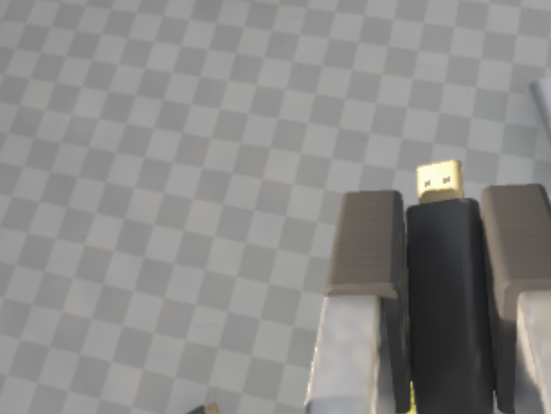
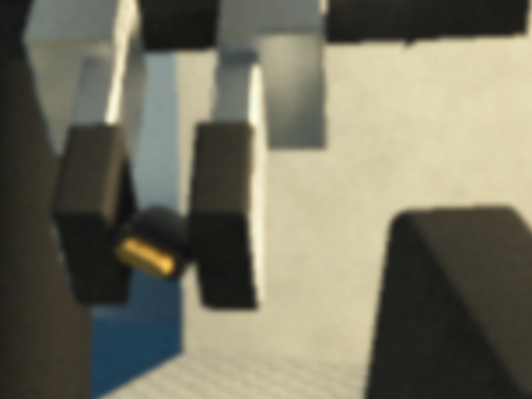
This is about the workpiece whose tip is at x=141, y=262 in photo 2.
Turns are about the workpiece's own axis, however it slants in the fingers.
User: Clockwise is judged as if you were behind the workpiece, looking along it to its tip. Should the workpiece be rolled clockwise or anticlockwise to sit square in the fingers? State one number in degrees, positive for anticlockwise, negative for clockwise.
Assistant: -27
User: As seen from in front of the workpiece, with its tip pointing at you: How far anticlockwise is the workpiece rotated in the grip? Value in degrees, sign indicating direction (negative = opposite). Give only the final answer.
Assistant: -27
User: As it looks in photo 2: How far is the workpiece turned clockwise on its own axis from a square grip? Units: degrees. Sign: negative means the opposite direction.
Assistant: 27
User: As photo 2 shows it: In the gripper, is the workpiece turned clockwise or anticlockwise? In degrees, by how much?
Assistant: Clockwise, 27°
